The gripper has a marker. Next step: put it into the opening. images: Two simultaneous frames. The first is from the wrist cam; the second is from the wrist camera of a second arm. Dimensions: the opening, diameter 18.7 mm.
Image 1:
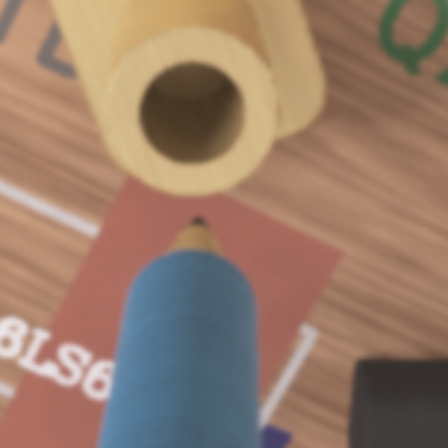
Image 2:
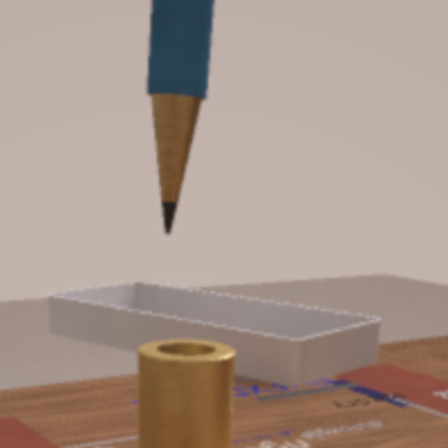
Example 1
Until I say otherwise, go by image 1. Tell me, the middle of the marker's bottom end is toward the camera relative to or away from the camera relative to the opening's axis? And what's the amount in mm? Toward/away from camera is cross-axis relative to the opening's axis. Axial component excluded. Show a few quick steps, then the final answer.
Image 1: leading end at (198, 221), opening at (192, 113)
Image 2: leading end at (167, 234), opening at (186, 349)
Let g be the gap along the axis, d the offset away from image 1's camera, and s the offset to the right in image 1
s ≈ -0.1 mm
In image 1 it looks 16.4 mm out along the axis: 0.28 g + 0.96 d = 16.4
In image 2 it looks 33.4 mm out along the axis: 0.98 g + 0.1 d - 0.19 s = 33.4
Solving: g = 33.3 mm, d = 7.4 mm
=> 7.4 mm away

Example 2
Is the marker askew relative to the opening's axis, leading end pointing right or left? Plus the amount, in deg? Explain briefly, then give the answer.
Leading end at (198, 221)
50 mm back along its center line: (188, 352)
If it were straight, that would be at (207, 366)
The difference has a component of 18.5 px left
At about 8.21 px/mm, that's 18.5 / 8.21 = 2.3 mm
Its back end leans asin(2.3 / 50) = 3° that way, so its leading end points right
=> 3° right

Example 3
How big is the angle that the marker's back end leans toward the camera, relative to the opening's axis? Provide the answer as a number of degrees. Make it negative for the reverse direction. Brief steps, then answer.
If it were straight, the marker would be seen about 21° from end-on
It's seen about 19° from end-on
Its back end leans 21 - 19 = 2° toward the camera, so its leading end points away from the camera
=> 2
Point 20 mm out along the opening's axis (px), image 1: (194, 149)
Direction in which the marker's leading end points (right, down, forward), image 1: [0.05, -0.26, 0.96]
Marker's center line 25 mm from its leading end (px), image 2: (173, 142)
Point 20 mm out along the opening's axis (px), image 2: (187, 282)
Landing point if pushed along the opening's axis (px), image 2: (166, 346)
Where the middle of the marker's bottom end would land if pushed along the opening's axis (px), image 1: (194, 153)
